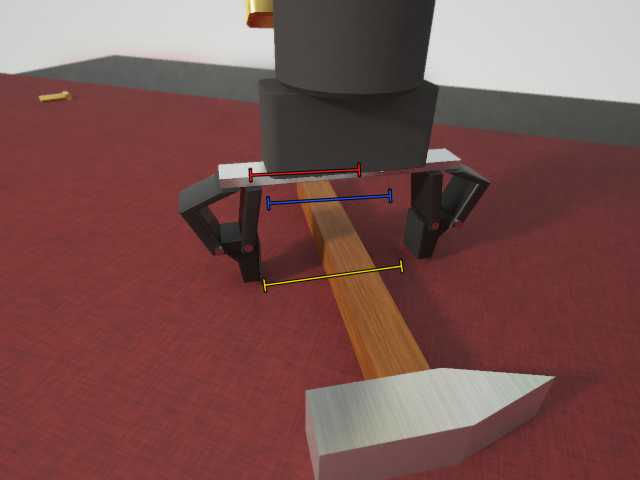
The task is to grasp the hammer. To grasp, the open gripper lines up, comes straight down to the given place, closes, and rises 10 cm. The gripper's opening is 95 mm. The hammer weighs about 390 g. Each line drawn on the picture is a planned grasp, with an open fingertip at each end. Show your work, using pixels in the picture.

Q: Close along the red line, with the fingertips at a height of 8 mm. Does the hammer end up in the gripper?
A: Open fingertips: (250, 175) and (359, 169)
Way in: clear.
Between the pads: nothing. They close 9 mm to the side of it.
Answer: No
